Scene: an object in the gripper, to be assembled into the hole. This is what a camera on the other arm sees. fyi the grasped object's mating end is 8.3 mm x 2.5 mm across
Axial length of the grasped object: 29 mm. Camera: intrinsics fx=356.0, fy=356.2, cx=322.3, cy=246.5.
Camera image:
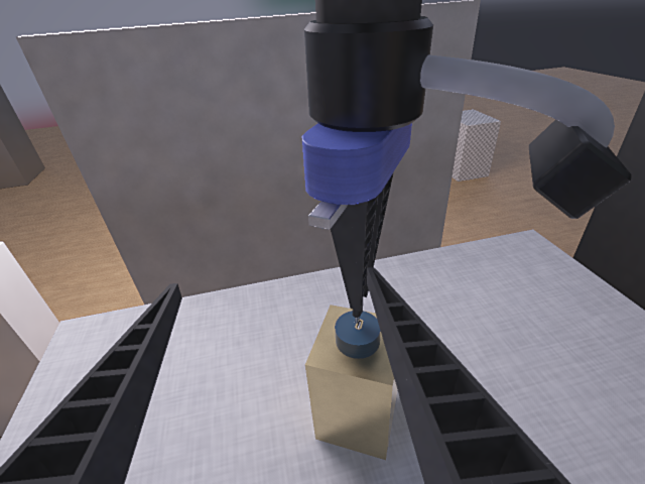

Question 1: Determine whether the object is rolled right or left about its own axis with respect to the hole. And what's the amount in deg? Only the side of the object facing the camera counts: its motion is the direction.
Can't tell exactly from this view: somewhere between 30 degrees left and 0 degrees. A closer look or another angle would help.
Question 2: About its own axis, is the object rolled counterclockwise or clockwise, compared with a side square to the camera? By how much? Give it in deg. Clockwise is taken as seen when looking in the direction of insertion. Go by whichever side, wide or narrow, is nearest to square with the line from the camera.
Can't tell exactly from this view: probably between 23 degrees clockwise and 7 degrees counterclockwise. A closer look or another angle would help.
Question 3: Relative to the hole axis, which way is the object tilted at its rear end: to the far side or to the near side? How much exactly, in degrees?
Can't tell exactly from this view: somewhere between 5 degrees to the near side and 24 degrees to the far side. I'd look again from closer, or from another side.
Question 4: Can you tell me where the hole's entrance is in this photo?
(359,324)
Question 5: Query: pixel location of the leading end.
(357,320)
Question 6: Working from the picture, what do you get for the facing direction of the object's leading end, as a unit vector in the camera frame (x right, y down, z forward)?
[0.01, 0.91, 0.41]
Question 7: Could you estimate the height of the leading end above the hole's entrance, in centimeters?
0.35 cm
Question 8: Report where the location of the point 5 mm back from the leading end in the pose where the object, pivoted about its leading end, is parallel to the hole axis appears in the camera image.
(357,316)
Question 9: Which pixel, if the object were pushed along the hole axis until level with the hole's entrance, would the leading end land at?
(357,323)
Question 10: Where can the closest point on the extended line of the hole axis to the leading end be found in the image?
(359,321)
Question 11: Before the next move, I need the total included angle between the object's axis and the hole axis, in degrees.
11 degrees
